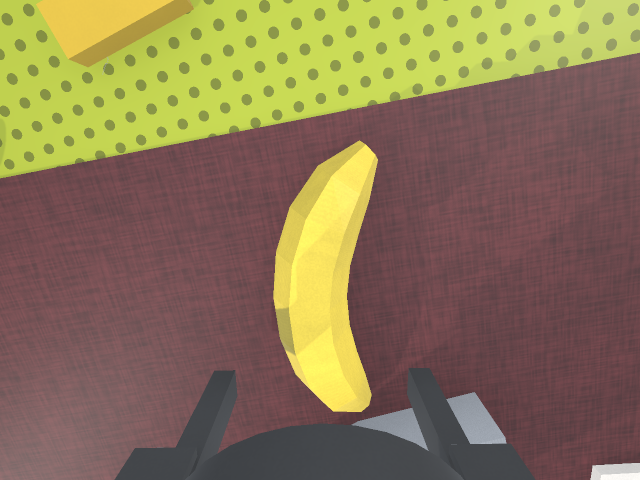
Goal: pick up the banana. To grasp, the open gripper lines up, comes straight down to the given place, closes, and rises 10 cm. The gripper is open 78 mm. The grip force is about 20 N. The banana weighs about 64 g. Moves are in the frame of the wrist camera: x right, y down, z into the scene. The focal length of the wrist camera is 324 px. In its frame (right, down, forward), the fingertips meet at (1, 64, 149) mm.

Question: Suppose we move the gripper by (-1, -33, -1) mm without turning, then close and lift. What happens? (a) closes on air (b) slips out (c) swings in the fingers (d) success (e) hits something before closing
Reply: d
